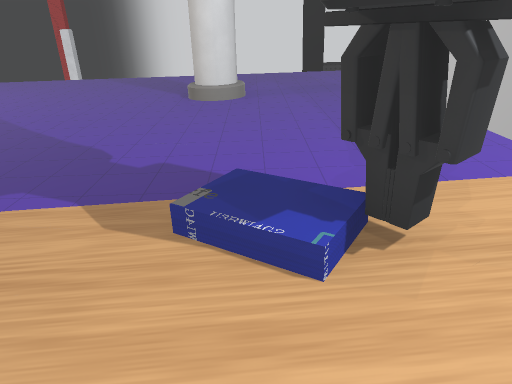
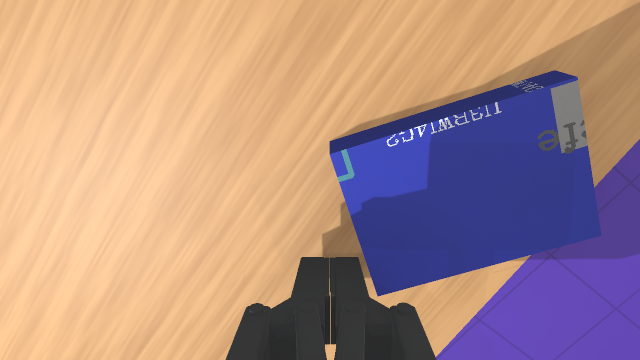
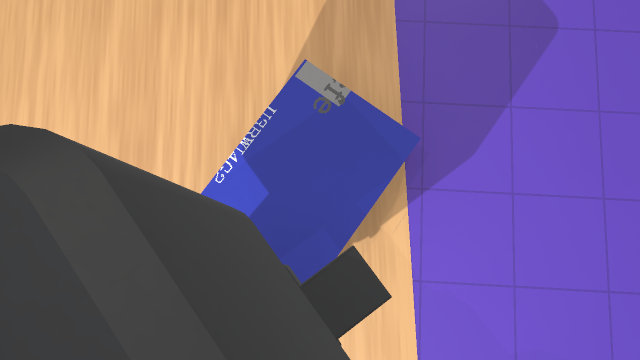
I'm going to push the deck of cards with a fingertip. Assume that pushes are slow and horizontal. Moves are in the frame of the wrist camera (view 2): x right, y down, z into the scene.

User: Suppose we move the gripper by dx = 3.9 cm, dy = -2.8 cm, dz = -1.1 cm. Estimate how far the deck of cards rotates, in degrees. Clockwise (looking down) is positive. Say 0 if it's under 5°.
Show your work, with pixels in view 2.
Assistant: The push goes from (329, 280) to (441, 206).
In view 2, it goes mostly right.
The center of mass is at (462, 187). Projected to the push's height, it's at (465, 191).
The push's line passes through the center of mass.
Pushing right, through the center of mass, slides it with almost no turn.
Answer: 0
